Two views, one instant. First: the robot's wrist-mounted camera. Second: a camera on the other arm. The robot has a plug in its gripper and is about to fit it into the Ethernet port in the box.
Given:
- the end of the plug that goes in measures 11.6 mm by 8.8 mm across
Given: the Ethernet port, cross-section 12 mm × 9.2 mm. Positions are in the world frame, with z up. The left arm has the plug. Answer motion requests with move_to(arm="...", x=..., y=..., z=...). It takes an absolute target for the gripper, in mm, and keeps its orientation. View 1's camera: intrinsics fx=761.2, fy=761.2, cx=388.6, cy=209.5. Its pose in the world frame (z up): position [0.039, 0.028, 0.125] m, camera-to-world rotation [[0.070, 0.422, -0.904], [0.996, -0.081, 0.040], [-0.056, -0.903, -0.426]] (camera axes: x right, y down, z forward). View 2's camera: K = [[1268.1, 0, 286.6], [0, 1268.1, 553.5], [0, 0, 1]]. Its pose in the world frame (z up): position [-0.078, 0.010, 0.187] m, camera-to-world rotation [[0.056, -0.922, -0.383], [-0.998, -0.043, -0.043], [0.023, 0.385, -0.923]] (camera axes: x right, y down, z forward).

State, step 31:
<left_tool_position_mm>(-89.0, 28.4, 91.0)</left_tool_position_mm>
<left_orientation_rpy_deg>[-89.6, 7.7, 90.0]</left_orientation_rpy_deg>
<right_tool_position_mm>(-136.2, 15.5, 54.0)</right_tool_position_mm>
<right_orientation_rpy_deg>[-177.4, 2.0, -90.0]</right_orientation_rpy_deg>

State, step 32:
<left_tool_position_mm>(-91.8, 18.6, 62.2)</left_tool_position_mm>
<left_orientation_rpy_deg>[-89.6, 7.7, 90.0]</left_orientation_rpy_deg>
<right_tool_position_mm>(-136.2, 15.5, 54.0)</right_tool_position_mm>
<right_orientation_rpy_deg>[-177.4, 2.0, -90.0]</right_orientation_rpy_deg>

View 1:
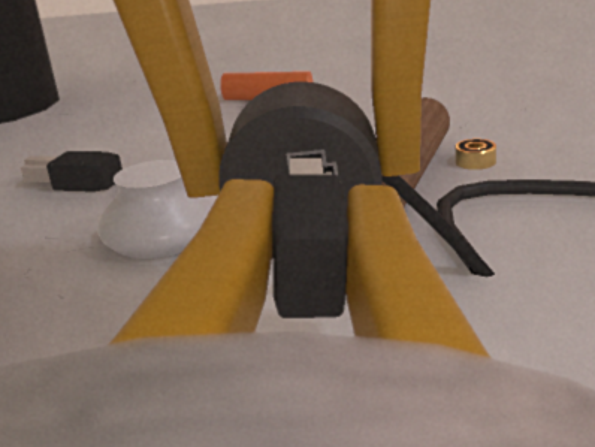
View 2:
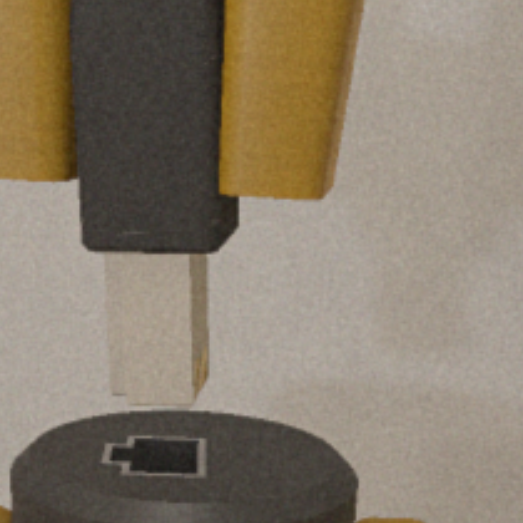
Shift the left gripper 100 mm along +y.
move_to(arm="left", x=-91.8, y=118.6, z=62.2)
